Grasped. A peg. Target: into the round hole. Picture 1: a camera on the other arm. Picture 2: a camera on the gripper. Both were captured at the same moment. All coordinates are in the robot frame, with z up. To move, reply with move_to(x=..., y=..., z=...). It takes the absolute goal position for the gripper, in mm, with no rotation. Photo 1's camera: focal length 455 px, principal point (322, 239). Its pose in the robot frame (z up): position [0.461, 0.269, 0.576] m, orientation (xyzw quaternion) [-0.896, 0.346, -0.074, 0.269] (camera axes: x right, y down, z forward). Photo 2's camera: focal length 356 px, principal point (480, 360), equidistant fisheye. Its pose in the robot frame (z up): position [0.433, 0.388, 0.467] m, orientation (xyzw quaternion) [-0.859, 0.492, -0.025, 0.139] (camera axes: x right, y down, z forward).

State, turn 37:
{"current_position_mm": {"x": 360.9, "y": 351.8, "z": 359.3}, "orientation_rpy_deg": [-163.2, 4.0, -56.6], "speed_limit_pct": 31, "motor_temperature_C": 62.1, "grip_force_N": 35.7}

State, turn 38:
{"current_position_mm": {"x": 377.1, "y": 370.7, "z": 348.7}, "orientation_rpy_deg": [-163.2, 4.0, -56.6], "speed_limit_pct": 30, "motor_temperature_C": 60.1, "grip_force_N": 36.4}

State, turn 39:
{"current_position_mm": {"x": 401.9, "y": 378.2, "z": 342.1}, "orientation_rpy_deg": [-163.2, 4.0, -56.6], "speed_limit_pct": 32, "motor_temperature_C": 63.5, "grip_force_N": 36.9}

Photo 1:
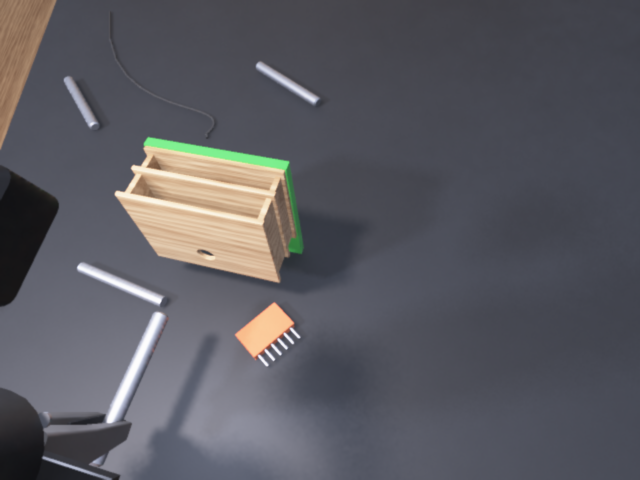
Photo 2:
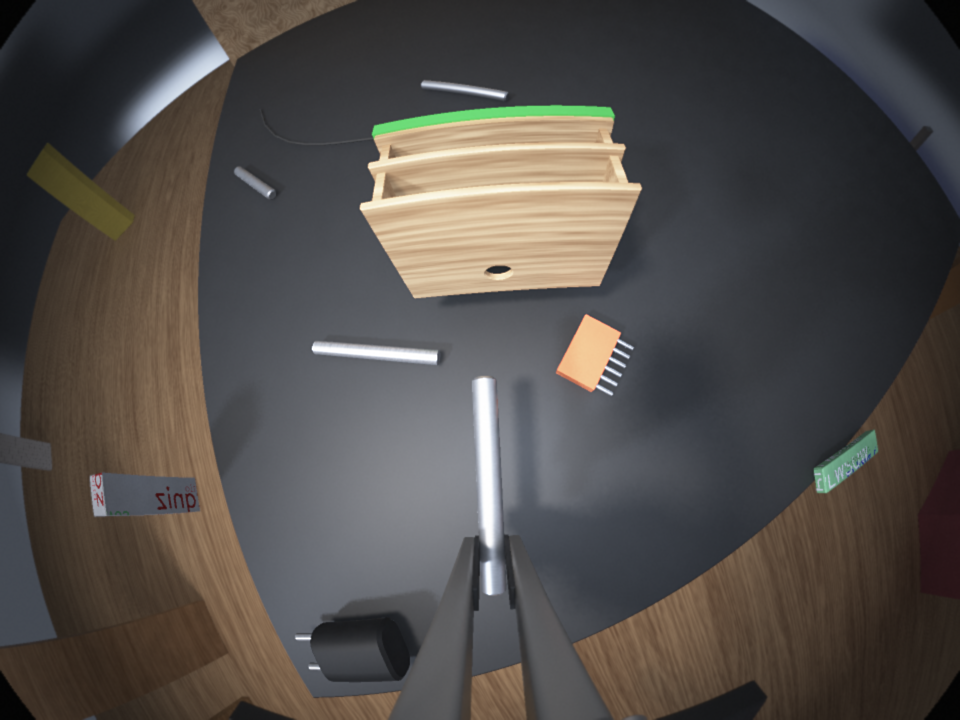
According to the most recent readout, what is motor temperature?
63.5 C

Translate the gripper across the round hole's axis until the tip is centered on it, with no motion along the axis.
move_to(x=406.0, y=372.0, z=339.0)

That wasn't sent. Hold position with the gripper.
move_to(x=401.9, y=378.2, z=342.1)

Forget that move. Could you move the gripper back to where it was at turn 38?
move_to(x=377.1, y=370.7, z=348.7)
